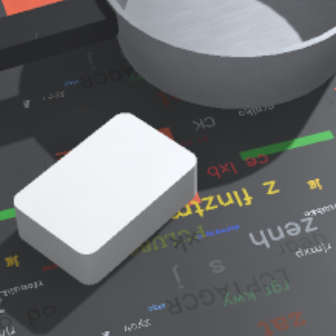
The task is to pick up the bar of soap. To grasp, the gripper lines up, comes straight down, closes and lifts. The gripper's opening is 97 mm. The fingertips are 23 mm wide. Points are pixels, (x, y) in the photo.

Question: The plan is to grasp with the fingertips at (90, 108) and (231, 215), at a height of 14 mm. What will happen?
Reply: It's held firmly, and lifts cleanly.
